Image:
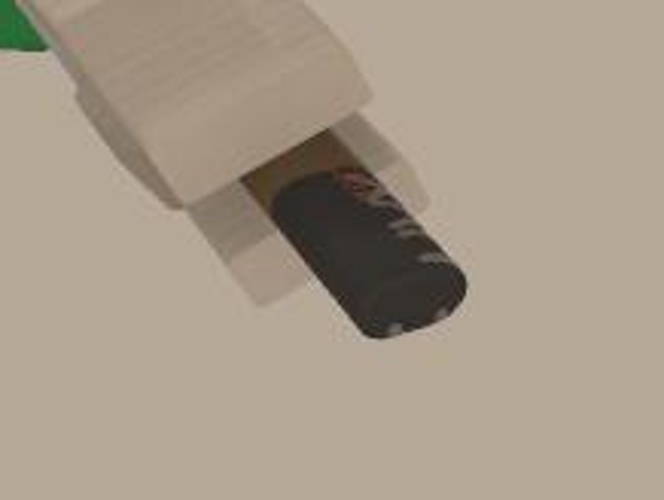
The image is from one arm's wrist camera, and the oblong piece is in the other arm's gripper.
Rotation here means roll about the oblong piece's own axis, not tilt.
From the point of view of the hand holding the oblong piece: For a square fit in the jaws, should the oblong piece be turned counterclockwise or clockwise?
clockwise
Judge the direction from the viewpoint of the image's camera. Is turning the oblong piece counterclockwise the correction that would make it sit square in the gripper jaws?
yes
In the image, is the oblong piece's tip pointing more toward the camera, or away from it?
toward
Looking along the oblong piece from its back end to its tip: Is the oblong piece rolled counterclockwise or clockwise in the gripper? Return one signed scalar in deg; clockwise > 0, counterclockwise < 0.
-22
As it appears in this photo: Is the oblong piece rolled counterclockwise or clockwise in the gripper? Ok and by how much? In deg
22° clockwise
